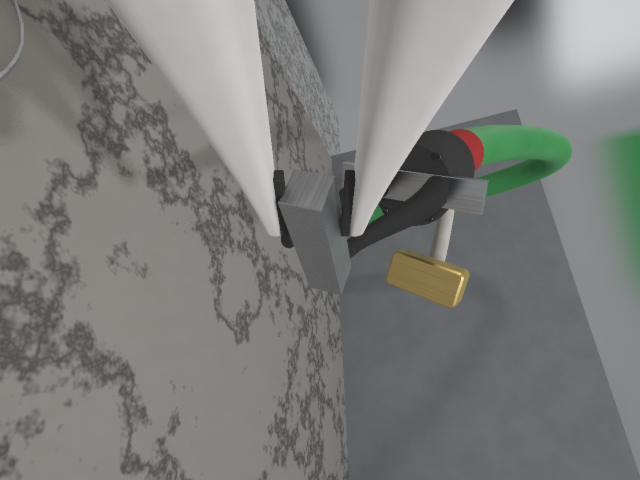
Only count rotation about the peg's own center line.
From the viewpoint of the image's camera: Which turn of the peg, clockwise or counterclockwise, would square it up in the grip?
counterclockwise

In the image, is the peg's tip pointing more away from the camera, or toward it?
away

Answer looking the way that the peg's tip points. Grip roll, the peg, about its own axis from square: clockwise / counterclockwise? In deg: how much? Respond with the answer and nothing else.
19° clockwise

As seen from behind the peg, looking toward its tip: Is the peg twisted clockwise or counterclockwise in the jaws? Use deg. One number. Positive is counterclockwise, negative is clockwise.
-19
